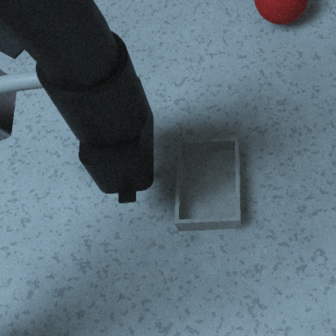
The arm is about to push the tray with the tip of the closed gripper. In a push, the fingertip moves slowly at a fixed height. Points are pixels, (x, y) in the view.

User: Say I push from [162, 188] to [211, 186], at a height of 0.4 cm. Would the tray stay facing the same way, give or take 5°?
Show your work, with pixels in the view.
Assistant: In the view, it goes mostly right.
The center of mass is at [209, 184].
The push's line passes through the center of mass.
Pushing right, through the center of mass, slides it with almost no turn.
Answer: Yes
